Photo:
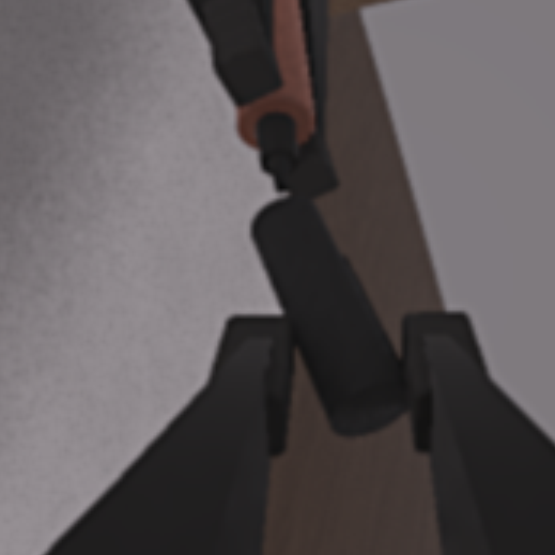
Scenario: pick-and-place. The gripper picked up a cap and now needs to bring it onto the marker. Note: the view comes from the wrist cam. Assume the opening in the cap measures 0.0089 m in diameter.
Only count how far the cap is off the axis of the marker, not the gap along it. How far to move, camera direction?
3 mm toward the camera.
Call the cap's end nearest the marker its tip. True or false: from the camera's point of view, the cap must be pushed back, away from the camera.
False
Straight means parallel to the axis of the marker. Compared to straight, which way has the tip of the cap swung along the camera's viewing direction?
Away from the camera
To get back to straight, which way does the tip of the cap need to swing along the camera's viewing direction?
Toward the camera
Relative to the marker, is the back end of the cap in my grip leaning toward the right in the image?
Yes
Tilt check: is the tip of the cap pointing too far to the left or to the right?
left
